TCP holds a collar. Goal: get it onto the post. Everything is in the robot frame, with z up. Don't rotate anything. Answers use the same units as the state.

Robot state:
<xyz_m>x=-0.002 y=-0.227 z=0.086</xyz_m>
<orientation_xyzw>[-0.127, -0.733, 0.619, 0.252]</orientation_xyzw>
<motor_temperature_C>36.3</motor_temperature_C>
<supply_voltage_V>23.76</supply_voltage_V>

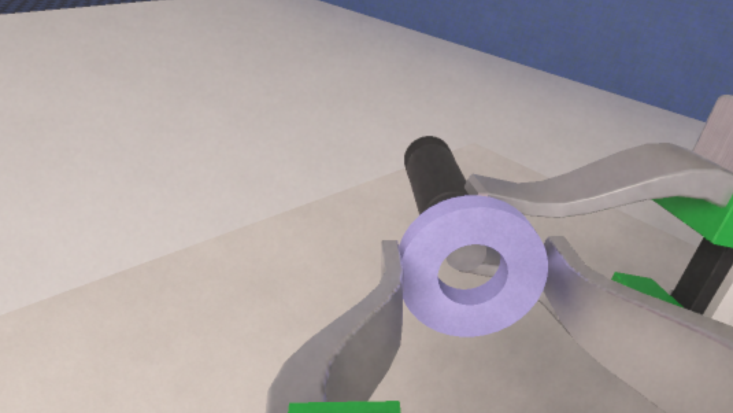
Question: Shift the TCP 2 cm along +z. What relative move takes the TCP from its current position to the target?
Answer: x=0.000 y=0.000 z=0.020
